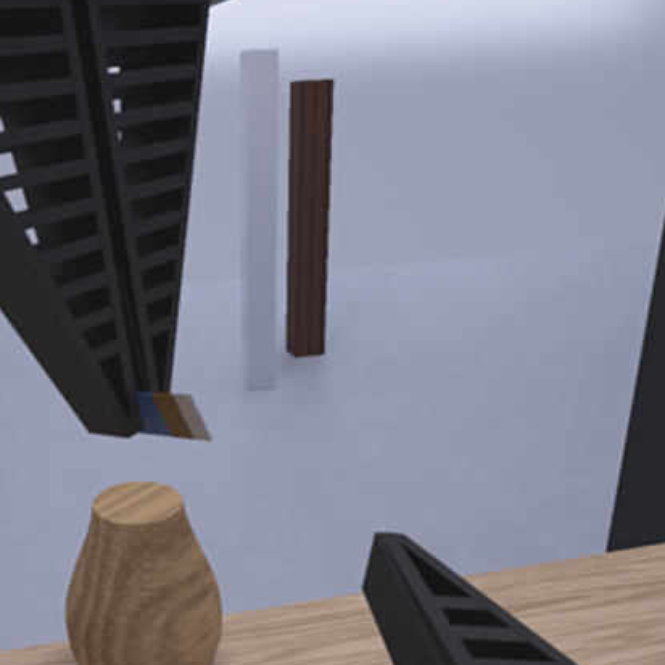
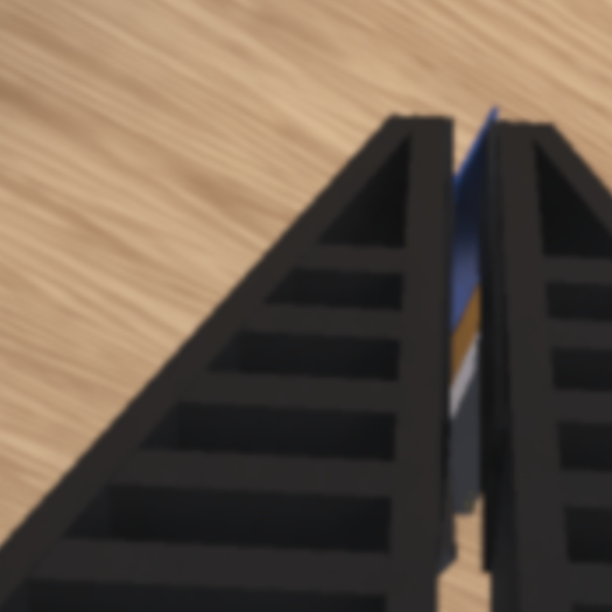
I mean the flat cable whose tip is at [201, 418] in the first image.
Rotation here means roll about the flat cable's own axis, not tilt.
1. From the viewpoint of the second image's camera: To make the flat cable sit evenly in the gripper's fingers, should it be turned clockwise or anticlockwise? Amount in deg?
Anticlockwise, 17 deg
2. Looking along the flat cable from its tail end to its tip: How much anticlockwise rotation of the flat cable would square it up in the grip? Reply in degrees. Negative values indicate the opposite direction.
17
